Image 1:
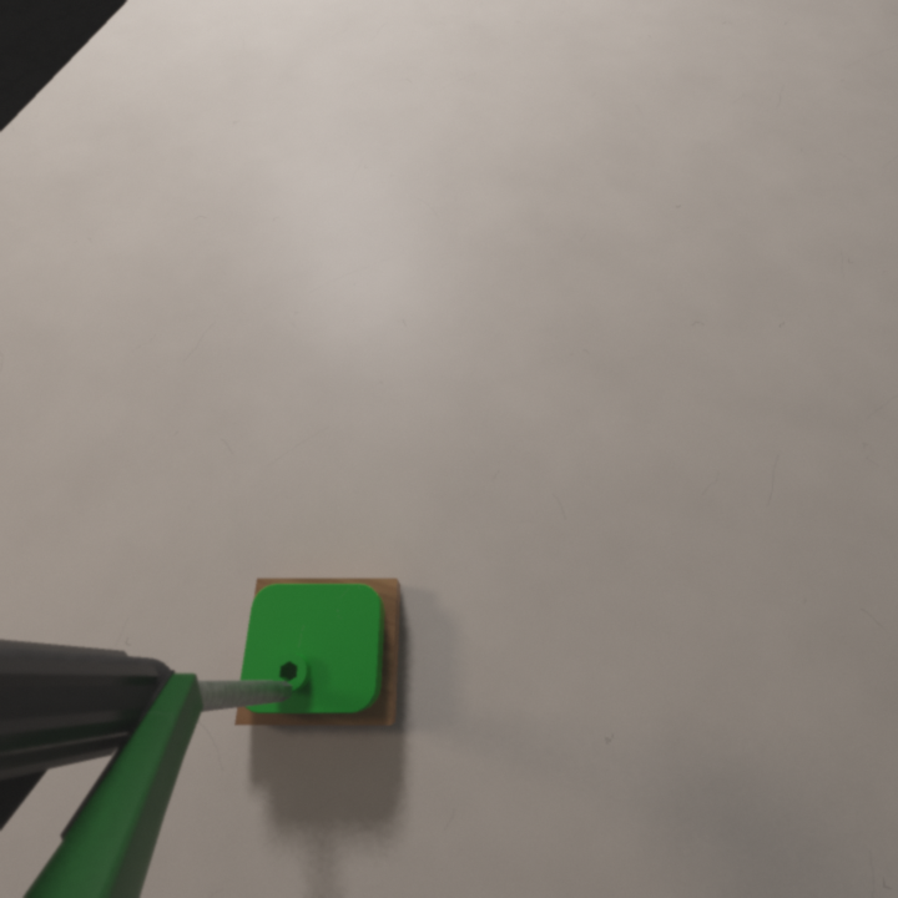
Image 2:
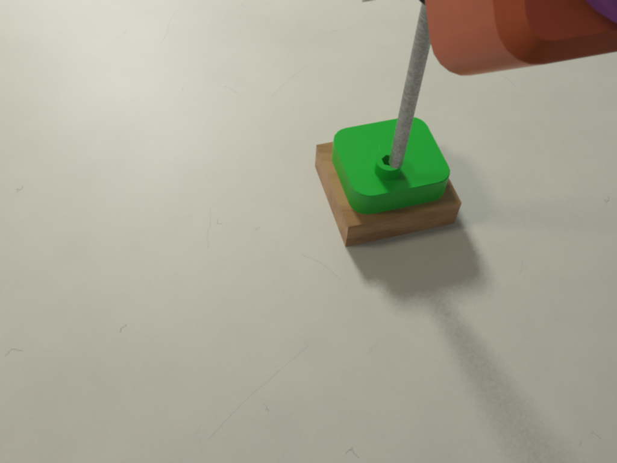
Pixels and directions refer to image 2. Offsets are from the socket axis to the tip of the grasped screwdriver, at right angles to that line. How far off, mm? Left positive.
-3.0 mm
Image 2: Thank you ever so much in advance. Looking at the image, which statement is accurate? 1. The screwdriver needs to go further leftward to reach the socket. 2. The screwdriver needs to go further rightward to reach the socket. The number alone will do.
1
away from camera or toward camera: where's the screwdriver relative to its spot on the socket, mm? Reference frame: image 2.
toward camera, 4.7 mm
